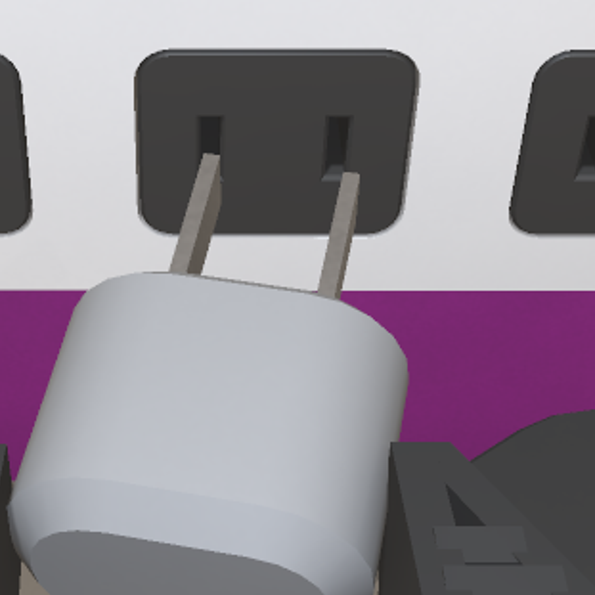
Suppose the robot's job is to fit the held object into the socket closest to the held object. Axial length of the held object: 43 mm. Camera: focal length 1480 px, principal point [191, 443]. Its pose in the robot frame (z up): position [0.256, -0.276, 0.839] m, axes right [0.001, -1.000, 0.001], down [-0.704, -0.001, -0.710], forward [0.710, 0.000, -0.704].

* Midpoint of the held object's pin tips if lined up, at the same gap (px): [279, 228]
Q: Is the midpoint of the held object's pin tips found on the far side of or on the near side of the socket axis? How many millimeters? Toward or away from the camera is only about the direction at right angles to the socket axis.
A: 4.7 mm to the near side
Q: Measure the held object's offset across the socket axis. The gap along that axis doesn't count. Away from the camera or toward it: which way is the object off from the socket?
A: toward
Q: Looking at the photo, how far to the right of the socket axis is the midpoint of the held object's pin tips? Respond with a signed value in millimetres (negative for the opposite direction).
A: 0.5
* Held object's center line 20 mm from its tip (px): [239, 353]
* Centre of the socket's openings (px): [273, 148]
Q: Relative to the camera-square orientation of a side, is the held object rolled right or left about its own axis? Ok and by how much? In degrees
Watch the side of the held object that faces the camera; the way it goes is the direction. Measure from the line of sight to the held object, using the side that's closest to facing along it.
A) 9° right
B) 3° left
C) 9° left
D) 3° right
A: C
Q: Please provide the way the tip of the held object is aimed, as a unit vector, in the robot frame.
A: [0.96, -0.21, 0.17]
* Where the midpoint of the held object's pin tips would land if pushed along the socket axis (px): [275, 107]
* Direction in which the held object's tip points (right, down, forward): [0.21, -0.80, 0.56]
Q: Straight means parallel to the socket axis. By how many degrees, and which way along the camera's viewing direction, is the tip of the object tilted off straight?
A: 9° toward the camera
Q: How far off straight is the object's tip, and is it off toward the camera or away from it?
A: 9°, toward the camera
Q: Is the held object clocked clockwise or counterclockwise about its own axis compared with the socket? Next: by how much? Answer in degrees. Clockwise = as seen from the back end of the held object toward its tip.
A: 0°
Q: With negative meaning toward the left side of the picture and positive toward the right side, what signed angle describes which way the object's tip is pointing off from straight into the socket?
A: +13°
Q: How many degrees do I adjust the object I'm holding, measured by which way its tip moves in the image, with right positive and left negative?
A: -13°
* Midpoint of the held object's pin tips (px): [281, 185]
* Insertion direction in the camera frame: [0.00, -0.70, 0.71]
